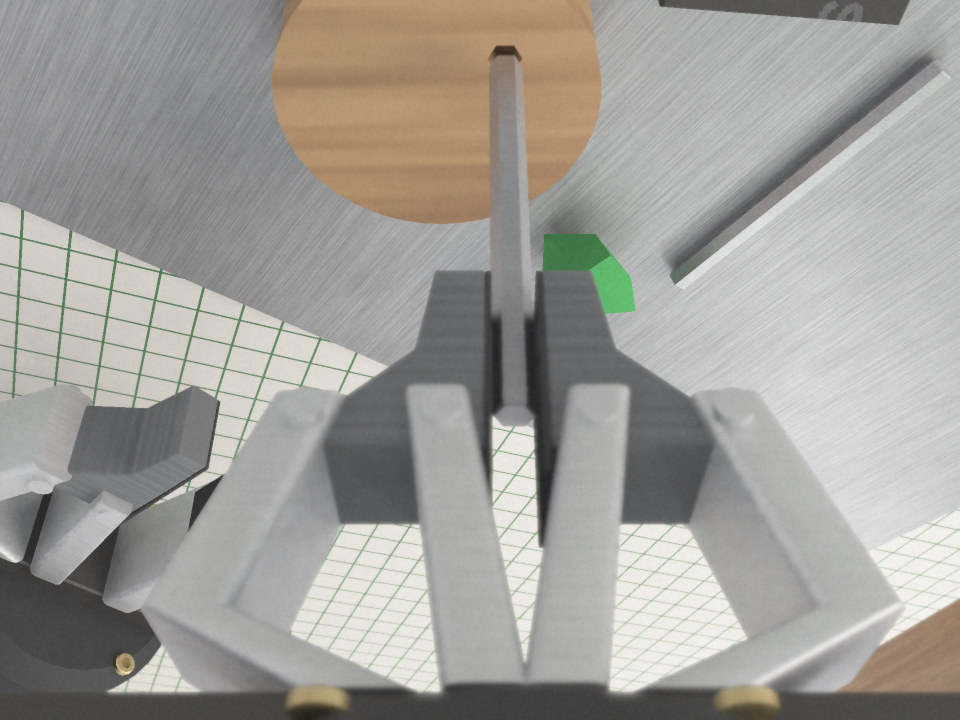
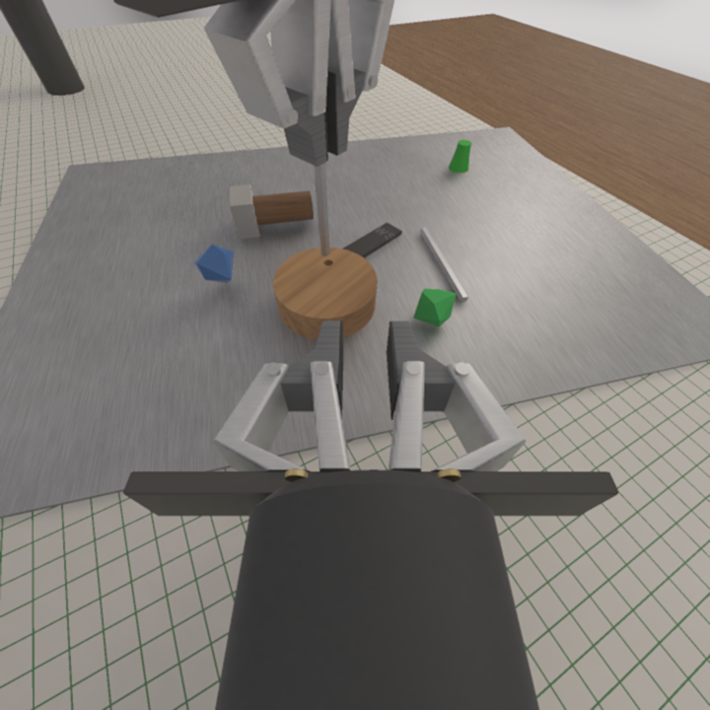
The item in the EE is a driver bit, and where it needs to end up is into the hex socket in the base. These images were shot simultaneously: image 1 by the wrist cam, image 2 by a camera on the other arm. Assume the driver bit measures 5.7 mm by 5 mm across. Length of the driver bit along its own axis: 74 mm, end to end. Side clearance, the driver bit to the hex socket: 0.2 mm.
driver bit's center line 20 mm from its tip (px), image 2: (323, 223)
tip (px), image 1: (505, 66)
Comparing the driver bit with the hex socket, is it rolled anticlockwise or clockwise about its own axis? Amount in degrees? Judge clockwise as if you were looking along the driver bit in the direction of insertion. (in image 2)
1° clockwise
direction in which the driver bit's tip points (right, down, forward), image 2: [-0.01, 0.58, 0.82]
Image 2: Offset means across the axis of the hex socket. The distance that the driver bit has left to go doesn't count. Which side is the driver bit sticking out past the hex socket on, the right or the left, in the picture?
left
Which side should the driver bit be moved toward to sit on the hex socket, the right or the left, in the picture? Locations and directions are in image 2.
right
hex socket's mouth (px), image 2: (328, 262)
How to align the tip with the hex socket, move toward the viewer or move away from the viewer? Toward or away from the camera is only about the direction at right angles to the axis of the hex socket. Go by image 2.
toward
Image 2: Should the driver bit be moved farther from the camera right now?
No
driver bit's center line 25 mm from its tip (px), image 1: (508, 161)
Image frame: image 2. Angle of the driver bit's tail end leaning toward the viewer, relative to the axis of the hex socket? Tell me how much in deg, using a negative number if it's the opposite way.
1
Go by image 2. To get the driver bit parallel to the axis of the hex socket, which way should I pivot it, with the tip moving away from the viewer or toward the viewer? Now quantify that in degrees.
1° toward
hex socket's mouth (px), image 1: (504, 58)
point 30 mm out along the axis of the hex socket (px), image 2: (326, 217)
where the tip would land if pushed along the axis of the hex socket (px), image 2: (325, 261)
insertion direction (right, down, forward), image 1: [-0.02, -0.77, 0.63]
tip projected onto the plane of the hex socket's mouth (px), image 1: (504, 48)
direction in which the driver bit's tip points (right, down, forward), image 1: [0.00, -0.78, 0.63]
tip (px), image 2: (325, 253)
